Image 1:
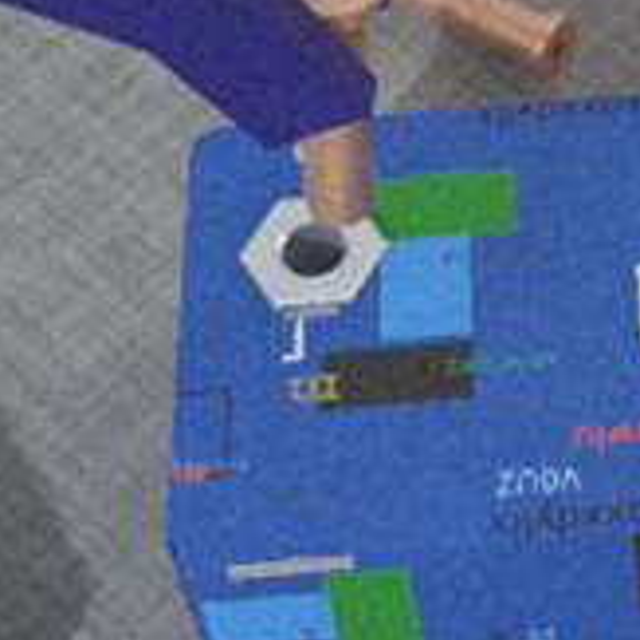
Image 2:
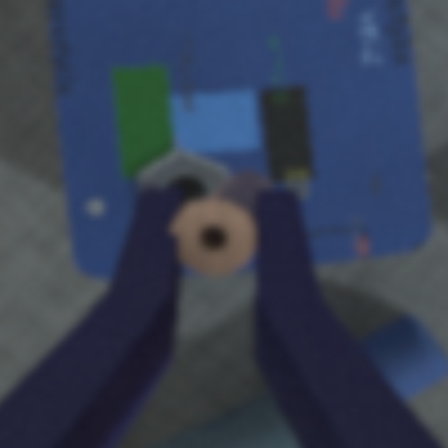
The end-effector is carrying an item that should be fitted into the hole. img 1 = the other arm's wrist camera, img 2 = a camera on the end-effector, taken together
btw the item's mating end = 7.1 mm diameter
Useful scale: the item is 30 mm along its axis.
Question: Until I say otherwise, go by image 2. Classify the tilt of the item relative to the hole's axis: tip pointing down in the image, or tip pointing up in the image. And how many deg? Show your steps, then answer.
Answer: Tip at (248, 193)
30 mm back along its center line: (213, 236)
If it were straight, that would be at (247, 258)
The difference has a component of 20.5 px up in the image
At about 7.64 px/mm, that's 20.5 / 7.64 = 2.7 mm
Its back end leans asin(2.7 / 30) = 5° that way, so its tip points down in the image
Answer: 5° down

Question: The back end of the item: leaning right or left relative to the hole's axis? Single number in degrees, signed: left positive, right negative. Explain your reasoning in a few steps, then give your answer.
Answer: Tip at (248, 193)
30 mm back along its center line: (213, 236)
If it were straight, that would be at (247, 258)
The difference has a component of 33.4 px left
At about 8.93 px/mm, that's 33.4 / 8.93 = 3.7 mm
Its back end leans asin(3.7 / 30) = 7° that way, so its tip points right
Answer: 7

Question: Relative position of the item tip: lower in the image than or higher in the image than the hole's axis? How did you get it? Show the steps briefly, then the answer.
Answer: Tip at (248, 193), hole at (185, 197)
Gap along the axis ≈ 21.8 mm
Pushed straight in, it lands at (248, 158)
Its miss has a component of 39.0 px up in the image
Scale that way ≈ 5.63 px/mm
Offset = 39.0 / 5.63 = 6.9 mm
Answer: higher

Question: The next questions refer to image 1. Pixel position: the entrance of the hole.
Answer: (313, 246)

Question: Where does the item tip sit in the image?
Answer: (340, 202)

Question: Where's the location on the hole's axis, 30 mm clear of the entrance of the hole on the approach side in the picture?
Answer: (273, 77)

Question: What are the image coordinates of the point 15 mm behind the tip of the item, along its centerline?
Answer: (336, 98)

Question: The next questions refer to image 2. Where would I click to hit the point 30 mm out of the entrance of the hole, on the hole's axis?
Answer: (171, 253)

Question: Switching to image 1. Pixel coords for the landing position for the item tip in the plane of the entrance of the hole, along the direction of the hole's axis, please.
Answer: (365, 321)

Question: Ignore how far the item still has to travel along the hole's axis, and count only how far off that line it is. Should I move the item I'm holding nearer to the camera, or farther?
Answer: I should move it farther.
